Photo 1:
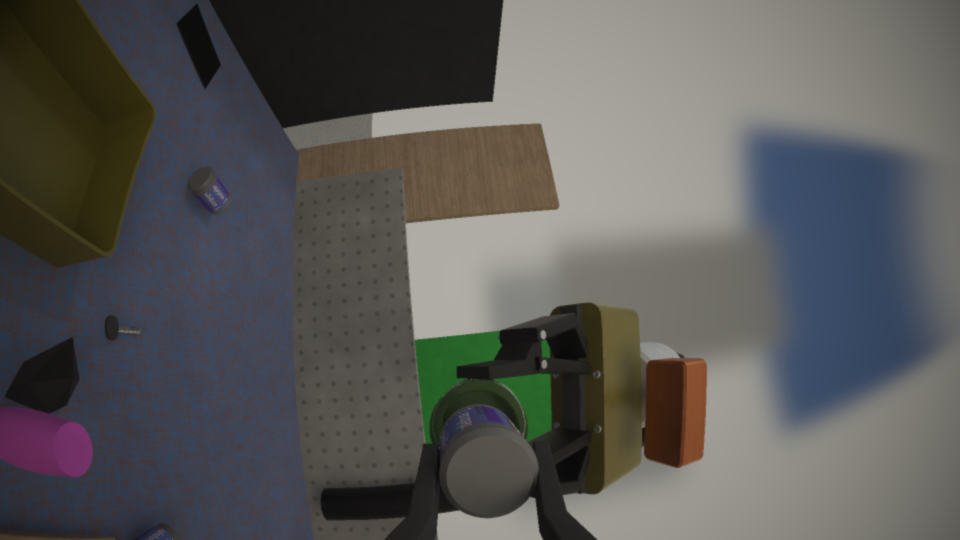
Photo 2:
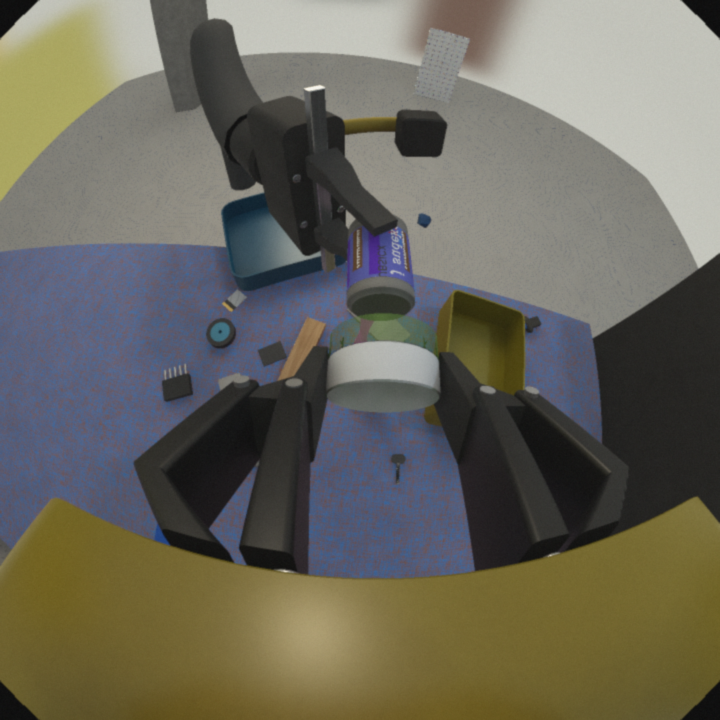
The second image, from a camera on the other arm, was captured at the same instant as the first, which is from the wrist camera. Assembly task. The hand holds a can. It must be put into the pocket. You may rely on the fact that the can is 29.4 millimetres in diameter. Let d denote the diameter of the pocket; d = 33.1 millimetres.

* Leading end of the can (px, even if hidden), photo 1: (477, 439)
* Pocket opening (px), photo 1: (478, 429)
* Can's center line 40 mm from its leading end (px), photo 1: (488, 471)
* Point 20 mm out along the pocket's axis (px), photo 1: (477, 438)
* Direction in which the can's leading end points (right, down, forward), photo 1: [-0.08, 0.13, 0.99]
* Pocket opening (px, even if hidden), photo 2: (383, 341)
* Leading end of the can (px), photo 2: (381, 308)
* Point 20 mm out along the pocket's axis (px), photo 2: (383, 300)
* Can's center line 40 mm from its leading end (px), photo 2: (378, 237)
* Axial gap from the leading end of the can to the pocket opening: 16 mm
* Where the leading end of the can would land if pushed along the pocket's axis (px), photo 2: (380, 341)
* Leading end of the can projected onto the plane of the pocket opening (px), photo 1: (478, 431)

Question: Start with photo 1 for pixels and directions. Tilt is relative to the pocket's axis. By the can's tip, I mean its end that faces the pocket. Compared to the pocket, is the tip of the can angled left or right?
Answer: Left.

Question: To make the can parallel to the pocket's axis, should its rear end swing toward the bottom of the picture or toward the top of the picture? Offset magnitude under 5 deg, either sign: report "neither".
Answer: neither

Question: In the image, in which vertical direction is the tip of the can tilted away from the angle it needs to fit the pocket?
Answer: Up
